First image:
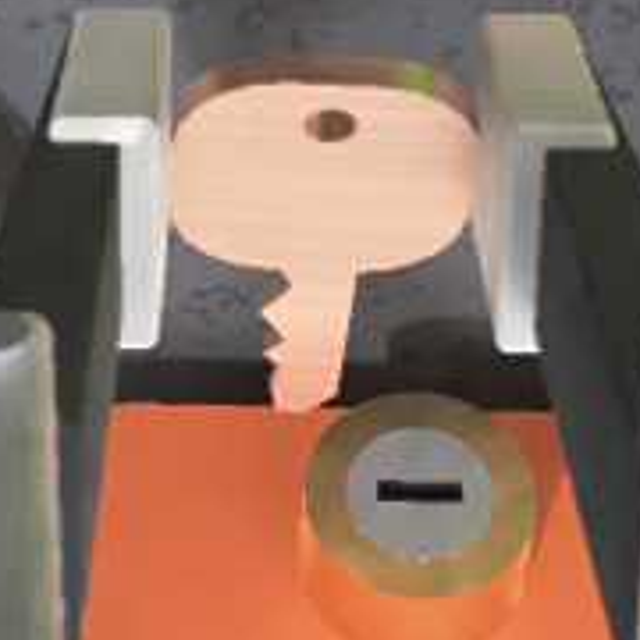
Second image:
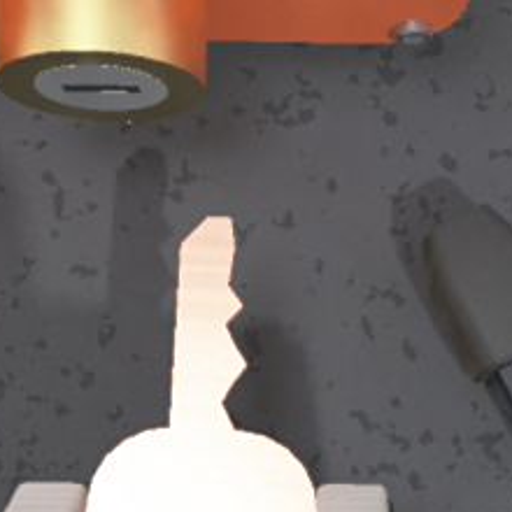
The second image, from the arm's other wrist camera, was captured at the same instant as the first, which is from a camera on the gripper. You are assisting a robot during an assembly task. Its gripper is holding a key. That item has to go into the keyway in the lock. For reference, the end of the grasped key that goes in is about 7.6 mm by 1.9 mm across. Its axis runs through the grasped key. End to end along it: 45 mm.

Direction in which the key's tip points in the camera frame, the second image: [0.05, -1.00, 0.06]
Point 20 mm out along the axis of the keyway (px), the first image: (435, 363)
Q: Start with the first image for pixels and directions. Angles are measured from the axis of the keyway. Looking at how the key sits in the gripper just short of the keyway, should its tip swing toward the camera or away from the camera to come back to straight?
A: Its tip should swing 3° toward the camera.
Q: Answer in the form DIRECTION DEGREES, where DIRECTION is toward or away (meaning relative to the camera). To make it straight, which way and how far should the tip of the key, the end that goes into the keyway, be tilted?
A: toward 3
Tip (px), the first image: (289, 401)
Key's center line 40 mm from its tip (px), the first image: (329, 117)
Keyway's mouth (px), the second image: (101, 88)
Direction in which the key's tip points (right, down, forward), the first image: [-0.08, 0.71, 0.70]
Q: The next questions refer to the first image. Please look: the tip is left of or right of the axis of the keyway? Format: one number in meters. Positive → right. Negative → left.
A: -0.0123
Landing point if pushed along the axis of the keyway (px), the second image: (220, 91)
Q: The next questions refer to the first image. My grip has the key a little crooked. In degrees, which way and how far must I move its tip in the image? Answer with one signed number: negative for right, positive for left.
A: -3°
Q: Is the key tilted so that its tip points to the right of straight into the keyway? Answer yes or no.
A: no
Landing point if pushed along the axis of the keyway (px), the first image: (286, 486)
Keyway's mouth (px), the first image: (419, 491)
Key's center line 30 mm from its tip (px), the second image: (204, 506)
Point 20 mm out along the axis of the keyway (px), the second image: (100, 280)
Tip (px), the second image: (220, 220)
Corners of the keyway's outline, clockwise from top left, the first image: (376, 480), (462, 482), (463, 503), (377, 501)
